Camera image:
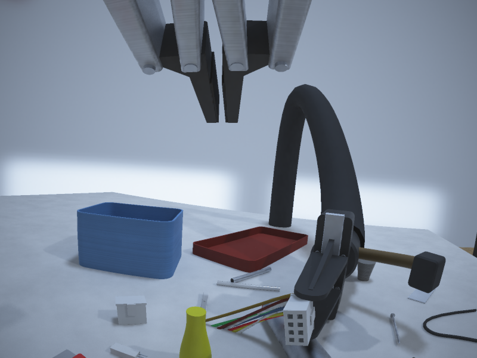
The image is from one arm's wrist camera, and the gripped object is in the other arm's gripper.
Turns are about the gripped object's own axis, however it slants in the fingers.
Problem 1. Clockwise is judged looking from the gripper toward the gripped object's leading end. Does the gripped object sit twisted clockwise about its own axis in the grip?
Yes
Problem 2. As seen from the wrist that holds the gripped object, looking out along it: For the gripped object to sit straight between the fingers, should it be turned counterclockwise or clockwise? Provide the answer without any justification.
Counterclockwise
